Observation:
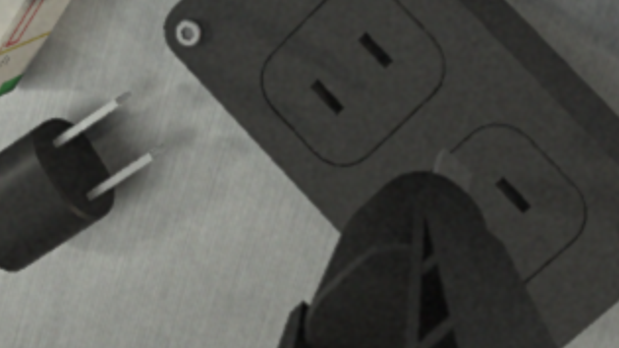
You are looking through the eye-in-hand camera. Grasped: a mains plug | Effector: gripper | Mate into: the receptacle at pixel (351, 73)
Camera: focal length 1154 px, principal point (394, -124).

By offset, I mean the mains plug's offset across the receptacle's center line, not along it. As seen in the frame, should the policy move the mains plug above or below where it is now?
Above
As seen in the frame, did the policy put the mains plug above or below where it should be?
Below
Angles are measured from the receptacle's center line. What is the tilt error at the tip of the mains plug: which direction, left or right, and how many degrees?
Left, 5°
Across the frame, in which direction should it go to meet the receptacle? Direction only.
left
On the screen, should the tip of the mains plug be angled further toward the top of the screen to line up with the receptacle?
No
